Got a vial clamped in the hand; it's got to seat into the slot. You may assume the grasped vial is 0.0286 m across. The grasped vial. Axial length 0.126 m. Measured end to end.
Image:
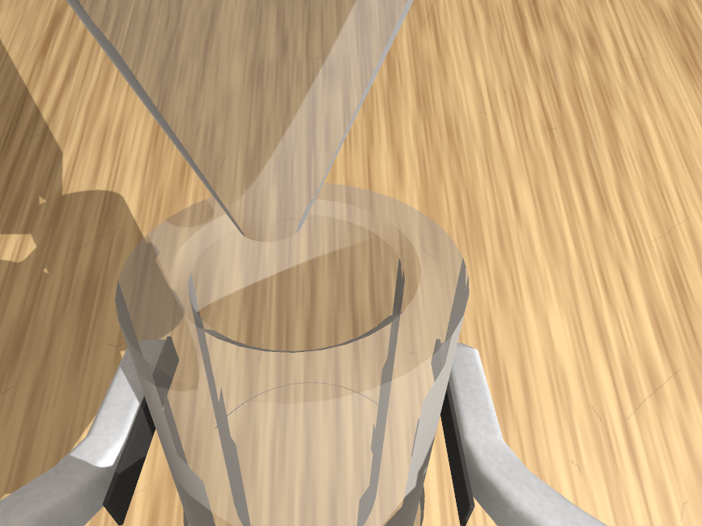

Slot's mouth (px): (298, 258)
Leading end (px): (270, 222)
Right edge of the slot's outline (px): (402, 252)
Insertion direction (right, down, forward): [-0.03, 0.83, 0.56]
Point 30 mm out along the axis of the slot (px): (289, 24)
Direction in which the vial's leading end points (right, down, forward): [-0.03, 0.80, 0.60]
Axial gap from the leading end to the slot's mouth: 11 mm
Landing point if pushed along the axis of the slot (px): (276, 298)
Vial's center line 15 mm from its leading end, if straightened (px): (260, 83)
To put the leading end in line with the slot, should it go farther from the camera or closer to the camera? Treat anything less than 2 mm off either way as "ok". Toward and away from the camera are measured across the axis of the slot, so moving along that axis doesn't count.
Farther
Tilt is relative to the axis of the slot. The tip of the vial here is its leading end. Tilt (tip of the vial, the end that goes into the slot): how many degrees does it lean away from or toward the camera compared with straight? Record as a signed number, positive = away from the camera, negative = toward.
3.2°
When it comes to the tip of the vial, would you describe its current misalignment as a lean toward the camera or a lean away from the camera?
Away
